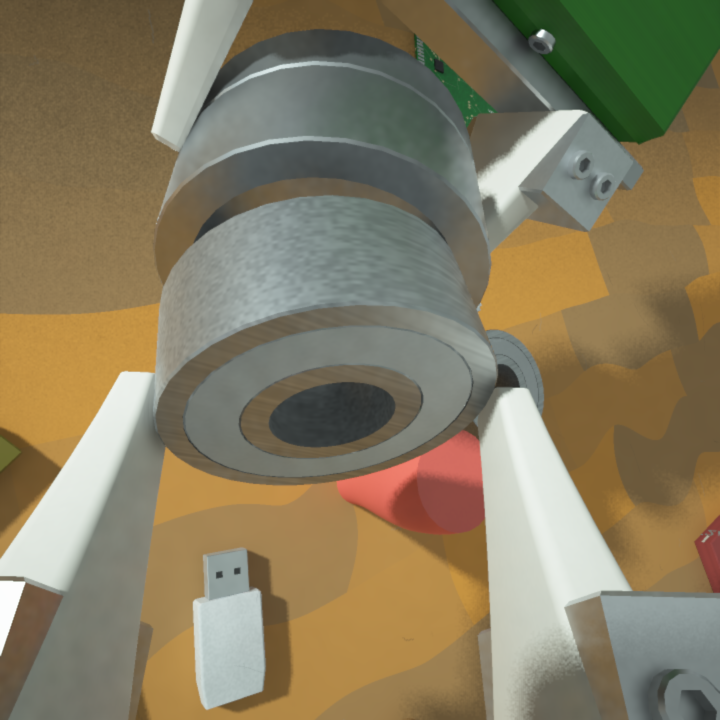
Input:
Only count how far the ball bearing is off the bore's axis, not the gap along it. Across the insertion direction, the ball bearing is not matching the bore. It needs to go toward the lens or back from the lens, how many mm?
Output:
Back from the lens, 6.8 mm.
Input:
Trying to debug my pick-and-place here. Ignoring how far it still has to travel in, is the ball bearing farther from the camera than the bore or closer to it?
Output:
Closer
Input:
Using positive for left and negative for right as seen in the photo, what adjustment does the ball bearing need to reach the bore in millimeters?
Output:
-0.9 mm
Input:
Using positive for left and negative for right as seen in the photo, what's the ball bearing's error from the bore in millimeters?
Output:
+0.9 mm
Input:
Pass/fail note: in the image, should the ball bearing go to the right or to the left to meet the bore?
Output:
To the right
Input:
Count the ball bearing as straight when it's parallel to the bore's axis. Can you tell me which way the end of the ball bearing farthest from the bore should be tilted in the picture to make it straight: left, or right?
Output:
Left
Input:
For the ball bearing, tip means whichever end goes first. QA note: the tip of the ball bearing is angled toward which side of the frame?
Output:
Left
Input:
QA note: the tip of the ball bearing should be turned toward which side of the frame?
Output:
Right
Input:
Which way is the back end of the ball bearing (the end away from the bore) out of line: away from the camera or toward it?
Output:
Toward it
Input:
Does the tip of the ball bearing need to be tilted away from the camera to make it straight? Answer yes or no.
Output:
no
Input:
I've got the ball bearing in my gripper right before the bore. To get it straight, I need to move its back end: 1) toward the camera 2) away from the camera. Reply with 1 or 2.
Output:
2
